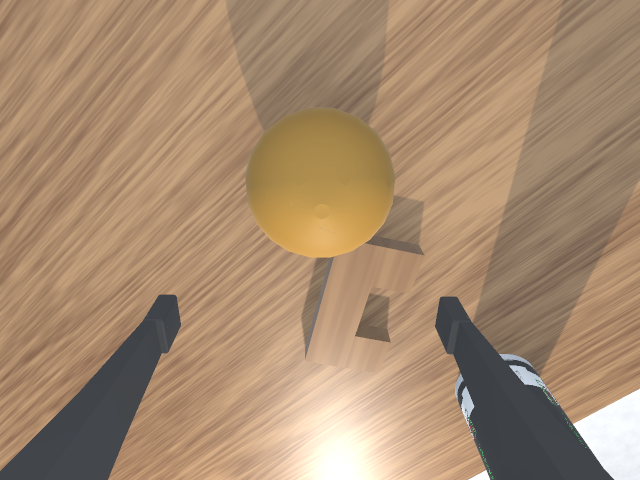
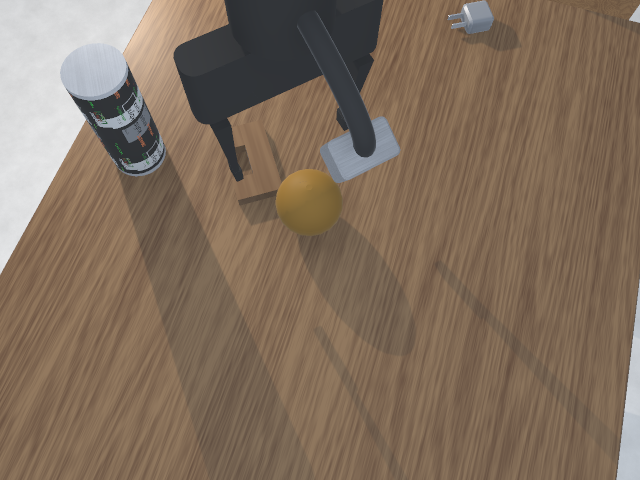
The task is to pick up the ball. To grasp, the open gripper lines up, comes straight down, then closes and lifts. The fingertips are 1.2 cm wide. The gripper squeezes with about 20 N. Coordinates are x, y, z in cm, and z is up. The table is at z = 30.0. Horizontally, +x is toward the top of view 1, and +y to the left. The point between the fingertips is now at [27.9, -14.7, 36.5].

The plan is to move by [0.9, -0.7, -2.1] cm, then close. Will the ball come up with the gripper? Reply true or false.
false

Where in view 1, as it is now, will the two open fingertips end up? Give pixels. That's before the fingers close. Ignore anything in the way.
[206, 264] and [441, 266]

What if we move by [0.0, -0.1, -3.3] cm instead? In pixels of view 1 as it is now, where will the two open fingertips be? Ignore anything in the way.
[202, 268] and [419, 270]

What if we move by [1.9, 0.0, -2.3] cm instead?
[188, 242] and [427, 244]

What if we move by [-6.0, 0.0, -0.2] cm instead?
[200, 415] and [419, 415]
